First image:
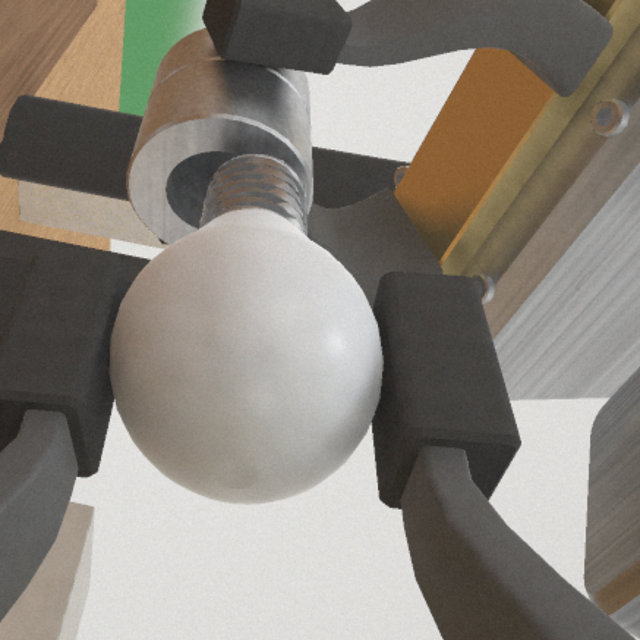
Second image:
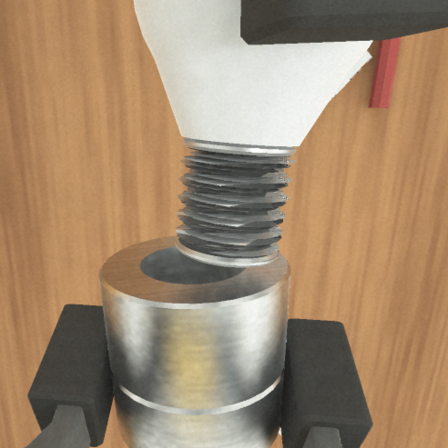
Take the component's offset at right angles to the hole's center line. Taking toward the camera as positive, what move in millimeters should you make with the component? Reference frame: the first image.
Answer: -2.9 mm
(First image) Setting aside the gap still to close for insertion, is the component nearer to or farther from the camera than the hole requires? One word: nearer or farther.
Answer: nearer
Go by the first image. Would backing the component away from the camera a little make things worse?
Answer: No
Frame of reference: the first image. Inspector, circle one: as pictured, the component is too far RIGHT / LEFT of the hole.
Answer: Right
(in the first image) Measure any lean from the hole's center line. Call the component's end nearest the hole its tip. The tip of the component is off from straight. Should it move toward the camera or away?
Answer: toward
